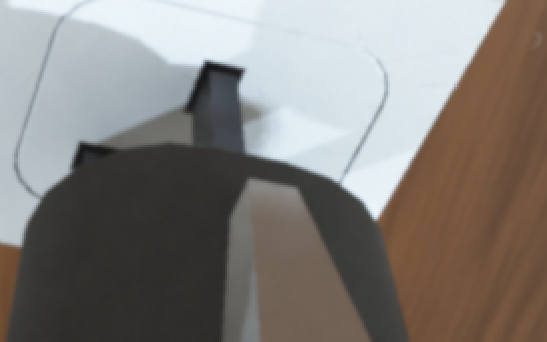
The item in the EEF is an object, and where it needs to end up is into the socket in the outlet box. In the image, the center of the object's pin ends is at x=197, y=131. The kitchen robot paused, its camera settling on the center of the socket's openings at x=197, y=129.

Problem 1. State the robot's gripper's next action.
It's lined up and straight, so slide it straight in.
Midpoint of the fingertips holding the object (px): x=198, y=322
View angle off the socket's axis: 49°
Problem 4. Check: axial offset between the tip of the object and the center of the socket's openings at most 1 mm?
Yes
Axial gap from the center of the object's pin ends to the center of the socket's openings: 0 mm
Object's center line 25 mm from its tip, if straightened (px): x=206, y=323
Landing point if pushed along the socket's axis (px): x=197, y=130
